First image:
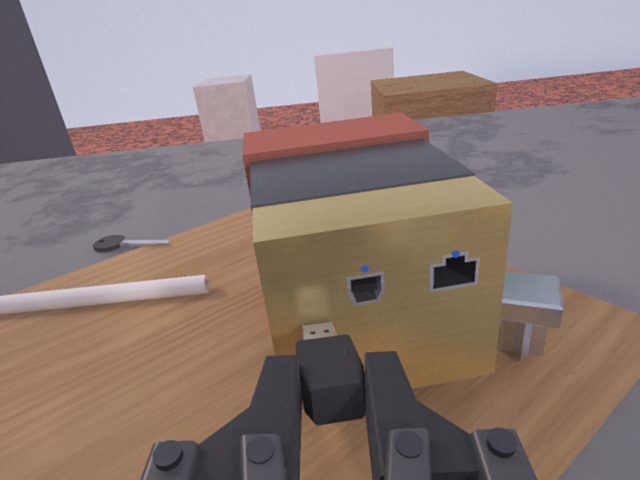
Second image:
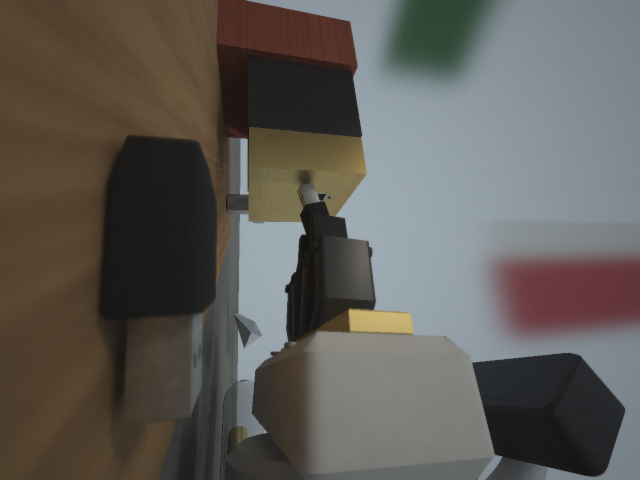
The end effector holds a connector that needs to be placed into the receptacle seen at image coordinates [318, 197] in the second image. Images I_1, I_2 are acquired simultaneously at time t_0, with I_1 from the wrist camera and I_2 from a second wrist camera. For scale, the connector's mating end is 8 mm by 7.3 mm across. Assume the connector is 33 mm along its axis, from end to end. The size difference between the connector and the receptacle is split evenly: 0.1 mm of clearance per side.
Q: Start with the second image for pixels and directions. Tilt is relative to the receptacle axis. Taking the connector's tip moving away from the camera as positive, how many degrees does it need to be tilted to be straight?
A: 4.7°

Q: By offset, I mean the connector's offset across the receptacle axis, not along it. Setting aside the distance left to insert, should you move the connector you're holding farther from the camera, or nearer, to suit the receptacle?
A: Farther

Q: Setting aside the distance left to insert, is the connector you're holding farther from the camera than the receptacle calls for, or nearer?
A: Nearer

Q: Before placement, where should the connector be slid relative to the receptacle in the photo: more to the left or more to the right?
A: It should be slid more to the right.

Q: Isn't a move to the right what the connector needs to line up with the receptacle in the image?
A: Yes

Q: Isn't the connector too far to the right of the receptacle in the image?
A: No

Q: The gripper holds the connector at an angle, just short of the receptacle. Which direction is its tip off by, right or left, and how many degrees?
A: Left, 13.2 degrees

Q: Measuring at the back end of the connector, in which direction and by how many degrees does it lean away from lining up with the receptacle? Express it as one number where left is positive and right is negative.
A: -13.2°
